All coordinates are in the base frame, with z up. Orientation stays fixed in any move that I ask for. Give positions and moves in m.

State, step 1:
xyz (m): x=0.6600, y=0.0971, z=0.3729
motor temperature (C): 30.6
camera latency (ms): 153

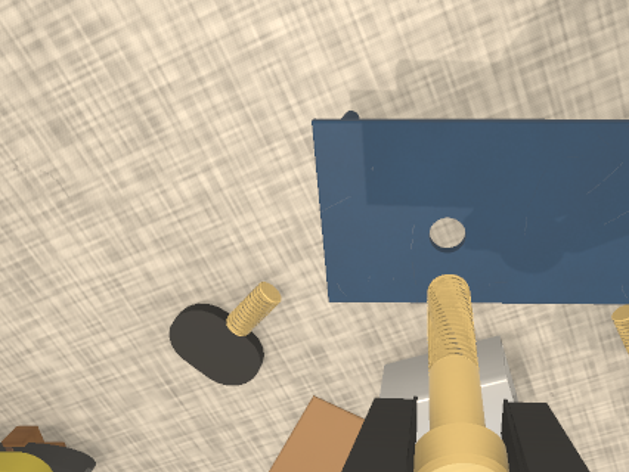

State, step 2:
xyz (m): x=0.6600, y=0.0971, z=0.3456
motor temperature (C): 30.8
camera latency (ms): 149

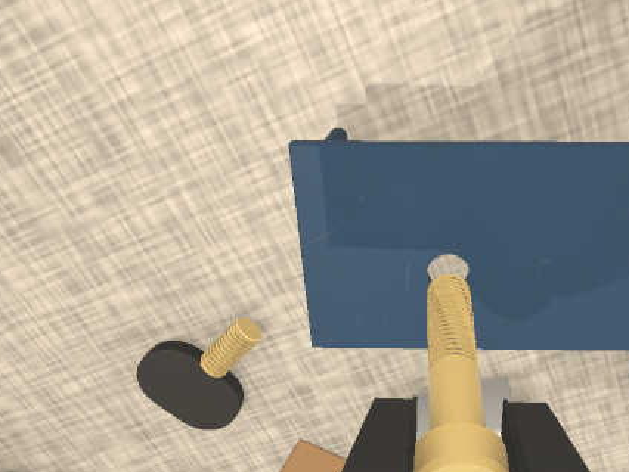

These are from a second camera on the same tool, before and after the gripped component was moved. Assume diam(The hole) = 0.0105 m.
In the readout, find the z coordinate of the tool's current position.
0.3456 m
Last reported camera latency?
149 ms
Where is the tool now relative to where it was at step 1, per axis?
x=0.0000, y=0.0000, z=-0.0273
